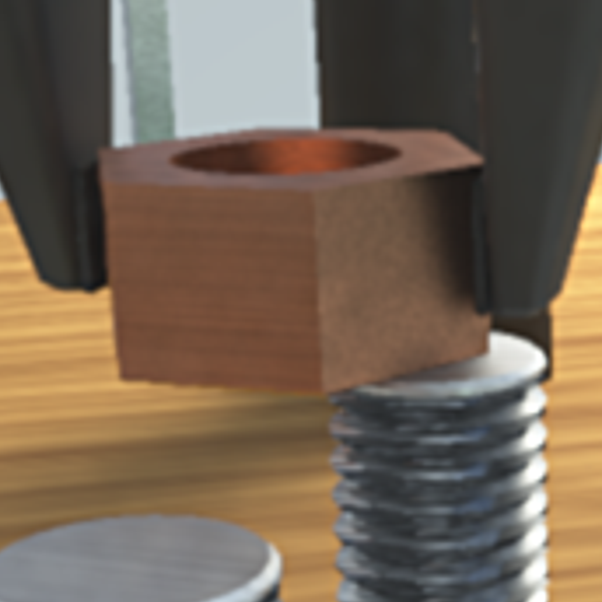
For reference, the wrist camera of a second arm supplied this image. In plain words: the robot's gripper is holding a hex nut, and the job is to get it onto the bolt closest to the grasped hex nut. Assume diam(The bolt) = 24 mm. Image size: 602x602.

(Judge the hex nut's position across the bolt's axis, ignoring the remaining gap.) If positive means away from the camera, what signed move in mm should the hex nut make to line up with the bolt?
-6.8 mm
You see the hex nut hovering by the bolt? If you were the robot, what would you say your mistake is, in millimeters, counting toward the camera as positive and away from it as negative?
-6.8 mm
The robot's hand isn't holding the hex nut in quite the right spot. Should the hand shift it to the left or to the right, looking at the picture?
It should shift it to the right.
